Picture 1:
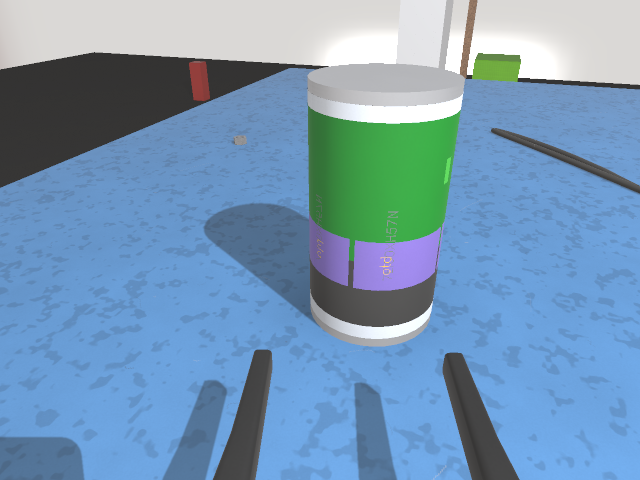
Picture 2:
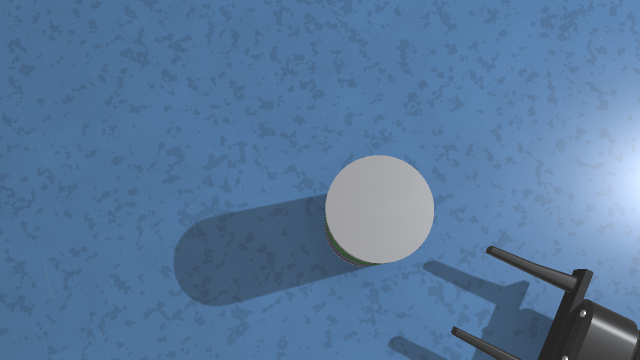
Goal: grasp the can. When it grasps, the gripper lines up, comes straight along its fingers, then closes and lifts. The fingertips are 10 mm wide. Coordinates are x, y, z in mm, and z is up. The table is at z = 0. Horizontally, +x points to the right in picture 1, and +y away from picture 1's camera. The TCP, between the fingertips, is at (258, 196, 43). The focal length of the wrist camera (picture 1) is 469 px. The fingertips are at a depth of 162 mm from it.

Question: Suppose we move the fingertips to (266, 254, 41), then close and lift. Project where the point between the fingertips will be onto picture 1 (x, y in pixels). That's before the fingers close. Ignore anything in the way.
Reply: (365, 273)

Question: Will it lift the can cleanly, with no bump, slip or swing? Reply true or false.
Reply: false
